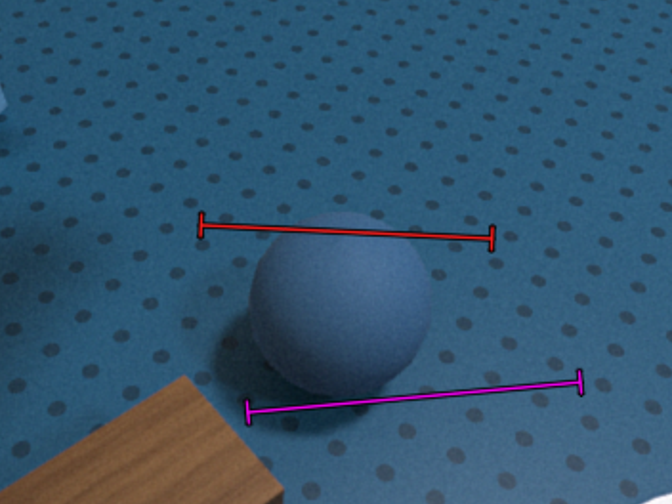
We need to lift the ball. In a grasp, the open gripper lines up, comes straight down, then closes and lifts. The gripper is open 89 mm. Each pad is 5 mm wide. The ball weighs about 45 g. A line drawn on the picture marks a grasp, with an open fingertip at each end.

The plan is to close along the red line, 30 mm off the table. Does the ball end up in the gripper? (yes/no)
no
